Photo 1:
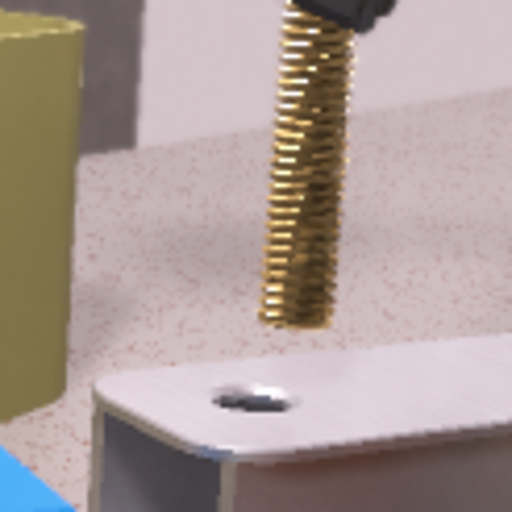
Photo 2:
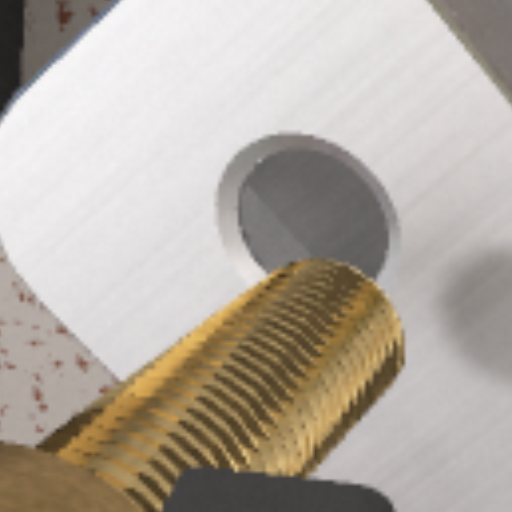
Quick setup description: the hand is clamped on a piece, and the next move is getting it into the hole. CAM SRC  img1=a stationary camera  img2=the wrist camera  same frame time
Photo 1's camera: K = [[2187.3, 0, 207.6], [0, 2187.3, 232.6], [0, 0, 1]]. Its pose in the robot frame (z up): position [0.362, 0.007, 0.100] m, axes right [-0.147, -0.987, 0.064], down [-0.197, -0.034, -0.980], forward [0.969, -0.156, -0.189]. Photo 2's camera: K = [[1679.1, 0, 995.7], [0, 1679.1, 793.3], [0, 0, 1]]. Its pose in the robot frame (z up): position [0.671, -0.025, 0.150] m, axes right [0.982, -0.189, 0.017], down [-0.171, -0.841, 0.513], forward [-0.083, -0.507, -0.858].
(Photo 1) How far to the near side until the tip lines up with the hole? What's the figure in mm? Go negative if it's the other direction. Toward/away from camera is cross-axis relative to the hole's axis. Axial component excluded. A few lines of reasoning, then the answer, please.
Photo 1: tip at x=295, y=322, hole at x=253, y=398
Photo 2: tip at x=331, y=331, hole at x=309, y=229
Let g be the gap along the axis, d the offset away from photo 1's camera, and s the offset to the right in photo 1
s ≈ 4.6 mm
In photo 1 it looks 9.8 mm out along the axis: 0.97 g + 0.26 d = 9.8
In photo 2 it looks 2.9 mm out along the axis: 0.4 g - 0.79 d + 0.46 s = 2.9
Solving: g = 9.1 mm, d = 3.6 mm
Answer: 3.6
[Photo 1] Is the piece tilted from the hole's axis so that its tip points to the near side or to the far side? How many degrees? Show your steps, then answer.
If it were straight, the piece would be seen about 77° from end-on
It's seen about 77° from end-on
Its back end leans 77 - 77 = 0°
Answer: 0°
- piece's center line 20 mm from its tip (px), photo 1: x=307, y=165
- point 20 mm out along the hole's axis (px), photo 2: x=196, y=305
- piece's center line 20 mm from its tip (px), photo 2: x=218, y=433
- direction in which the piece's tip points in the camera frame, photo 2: [-0.02, -0.52, 0.85]
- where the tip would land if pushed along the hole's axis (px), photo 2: x=373, y=295
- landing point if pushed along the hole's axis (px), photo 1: x=289, y=393
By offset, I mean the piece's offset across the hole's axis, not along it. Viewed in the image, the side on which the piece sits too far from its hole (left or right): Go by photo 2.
Right
